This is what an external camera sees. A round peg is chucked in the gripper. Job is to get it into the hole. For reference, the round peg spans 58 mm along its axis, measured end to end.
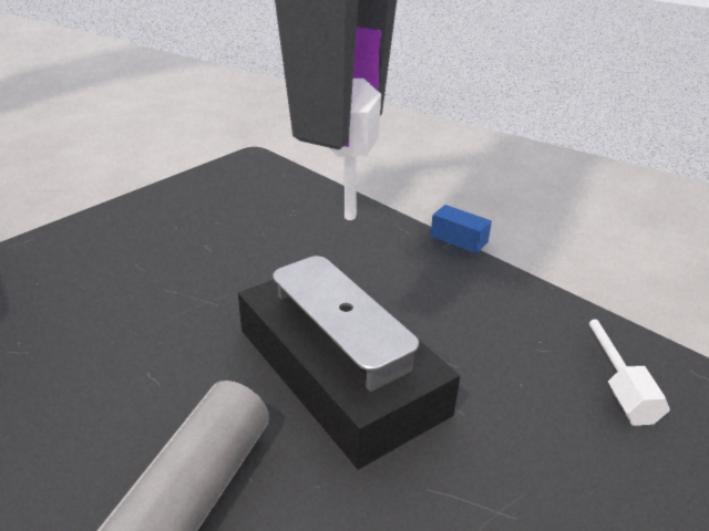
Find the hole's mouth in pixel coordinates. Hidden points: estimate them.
(346, 307)
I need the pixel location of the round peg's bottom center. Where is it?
(350, 216)
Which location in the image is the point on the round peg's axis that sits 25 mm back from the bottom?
(350, 170)
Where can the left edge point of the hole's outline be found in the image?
(338, 307)
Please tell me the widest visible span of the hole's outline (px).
15
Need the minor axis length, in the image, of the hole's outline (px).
9
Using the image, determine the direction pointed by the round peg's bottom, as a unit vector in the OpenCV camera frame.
[0.00, 0.60, 0.80]
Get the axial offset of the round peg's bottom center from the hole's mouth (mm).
44.9
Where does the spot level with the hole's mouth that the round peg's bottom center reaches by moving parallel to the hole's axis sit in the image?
(347, 306)
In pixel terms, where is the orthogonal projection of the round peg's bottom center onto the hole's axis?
(348, 216)
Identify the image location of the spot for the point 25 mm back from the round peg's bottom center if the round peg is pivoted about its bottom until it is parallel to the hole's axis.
(351, 157)
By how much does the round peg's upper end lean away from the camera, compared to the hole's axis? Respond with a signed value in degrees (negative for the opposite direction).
-18
